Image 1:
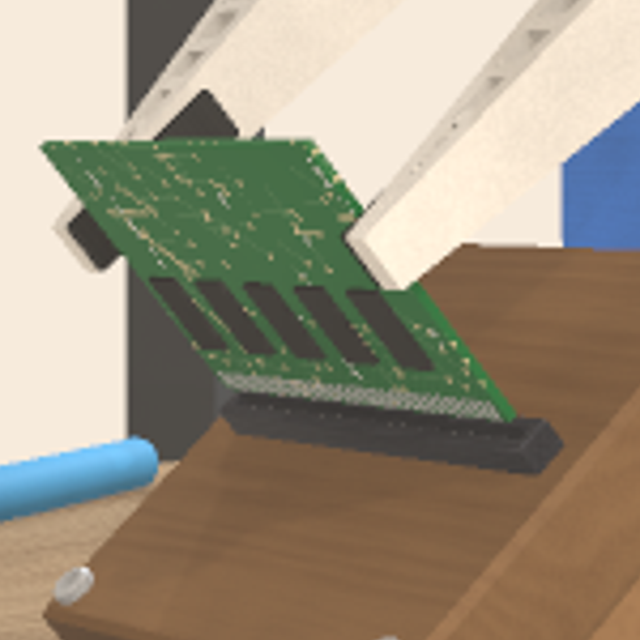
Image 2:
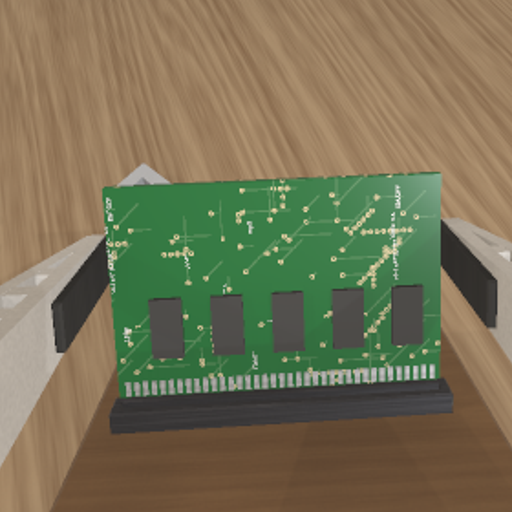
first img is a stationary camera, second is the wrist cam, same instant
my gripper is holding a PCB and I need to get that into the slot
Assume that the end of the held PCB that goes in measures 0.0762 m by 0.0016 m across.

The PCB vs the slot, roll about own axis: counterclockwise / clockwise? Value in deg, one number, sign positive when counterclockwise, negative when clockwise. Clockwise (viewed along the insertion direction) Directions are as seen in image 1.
0

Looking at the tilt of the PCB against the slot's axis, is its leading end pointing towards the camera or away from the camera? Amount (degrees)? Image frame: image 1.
0°

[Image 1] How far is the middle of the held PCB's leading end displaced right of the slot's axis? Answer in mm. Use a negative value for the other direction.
0.3
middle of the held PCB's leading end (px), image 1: (362, 401)
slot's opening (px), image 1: (370, 413)
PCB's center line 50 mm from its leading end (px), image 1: (169, 147)
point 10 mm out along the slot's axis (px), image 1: (332, 364)
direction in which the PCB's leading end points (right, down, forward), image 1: [0.57, 0.77, 0.29]
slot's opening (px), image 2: (282, 395)
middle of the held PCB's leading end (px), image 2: (281, 386)
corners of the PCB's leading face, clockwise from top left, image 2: (128, 393), (431, 375), (433, 379), (126, 398)
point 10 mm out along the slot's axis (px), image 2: (281, 356)
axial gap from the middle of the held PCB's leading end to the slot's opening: 2.4 mm
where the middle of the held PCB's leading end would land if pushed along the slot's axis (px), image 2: (282, 395)
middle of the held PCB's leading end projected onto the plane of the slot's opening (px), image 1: (371, 413)

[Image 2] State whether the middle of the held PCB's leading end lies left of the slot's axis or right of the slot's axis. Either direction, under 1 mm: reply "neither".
neither

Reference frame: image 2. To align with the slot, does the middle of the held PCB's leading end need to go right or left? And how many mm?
right, 0.2 mm
